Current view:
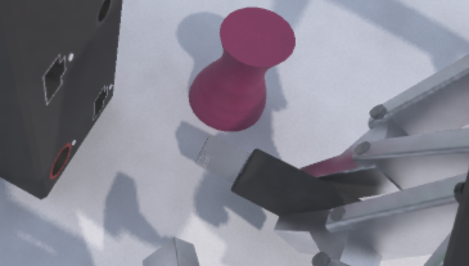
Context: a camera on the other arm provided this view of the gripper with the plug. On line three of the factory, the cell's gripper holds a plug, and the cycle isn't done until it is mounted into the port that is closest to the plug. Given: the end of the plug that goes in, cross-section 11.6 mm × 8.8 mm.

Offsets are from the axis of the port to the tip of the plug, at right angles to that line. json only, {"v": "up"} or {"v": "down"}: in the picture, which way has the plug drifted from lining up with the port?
{"v": "up"}
